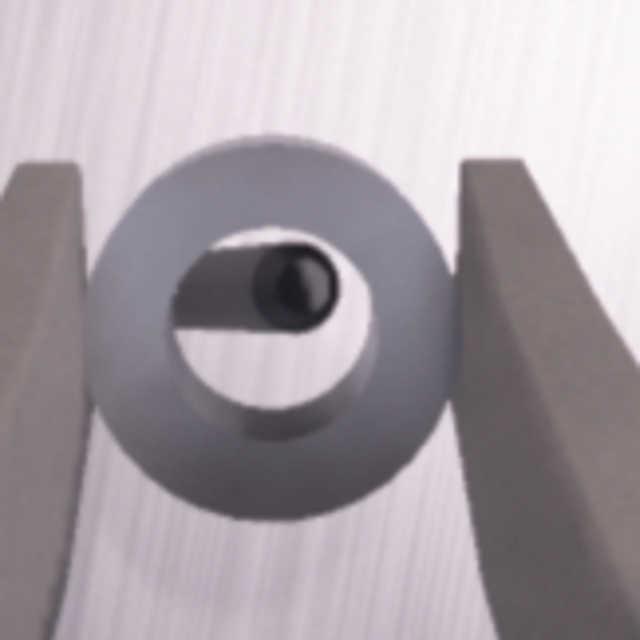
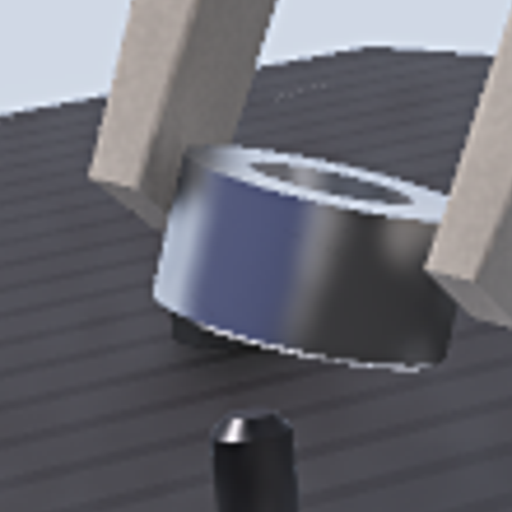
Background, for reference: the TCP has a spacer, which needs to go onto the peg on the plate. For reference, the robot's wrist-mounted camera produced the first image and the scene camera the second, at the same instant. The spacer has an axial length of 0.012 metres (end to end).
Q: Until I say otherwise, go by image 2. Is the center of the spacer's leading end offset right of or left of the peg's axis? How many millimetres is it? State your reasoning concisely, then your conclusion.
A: Leading end at (298, 327), peg at (248, 413)
Gap along the axis ≈ 6.6 mm
Pushed straight on, it lands at (306, 408)
Its miss has a component of 57.9 px right
Scale that way ≈ 12.53 px/mm
Offset = 57.9 / 12.53 = 4.6 mm
Answer: Right, 4.6 mm

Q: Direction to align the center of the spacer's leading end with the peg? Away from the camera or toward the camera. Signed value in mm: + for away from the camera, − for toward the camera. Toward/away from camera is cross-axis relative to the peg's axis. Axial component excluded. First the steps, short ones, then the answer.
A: Image 2: leading end at (298, 327), peg at (248, 413)
Image 1: leading end at (271, 310), peg at (302, 287)
Let g be the gap along the axis, d the offset away from image 2's camera, and s the offset to the right in image 2
s ≈ 4.6 mm
In image 2 it looks 6.4 mm out along the axis: 0.98 g + 0.22 d = 6.4
In image 1 it looks 1.5 mm across the axis (down is positive): 0.93 d + 0.37 s = 1.5
Solving: g = 6.6 mm, d = -0.2 mm
Answer: 0.2

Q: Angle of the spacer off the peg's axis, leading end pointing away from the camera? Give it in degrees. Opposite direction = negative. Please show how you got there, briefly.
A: If it were straight, the spacer would be seen about 79° from end-on
It's seen about 80° from end-on
Its tail end leans 80 - 79 = 1° away from the camera, so its leading end points toward the camera
Answer: -1
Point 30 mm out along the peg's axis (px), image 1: (459, 283)
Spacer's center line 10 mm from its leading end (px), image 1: (271, 331)
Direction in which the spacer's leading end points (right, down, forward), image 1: [0.01, -0.16, 0.99]
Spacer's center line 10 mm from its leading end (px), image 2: (326, 204)
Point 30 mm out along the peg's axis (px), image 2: (210, 38)
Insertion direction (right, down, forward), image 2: [0.11, 0.96, 0.26]
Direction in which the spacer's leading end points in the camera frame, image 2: [-0.21, 0.94, 0.26]
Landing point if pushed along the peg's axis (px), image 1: (244, 310)
